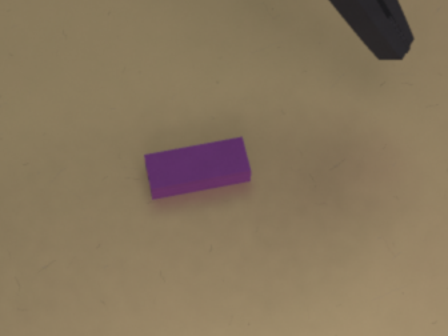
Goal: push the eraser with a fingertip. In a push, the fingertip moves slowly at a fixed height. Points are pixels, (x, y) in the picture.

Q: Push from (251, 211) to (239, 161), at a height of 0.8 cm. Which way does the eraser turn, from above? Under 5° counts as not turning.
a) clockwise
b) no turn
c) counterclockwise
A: c
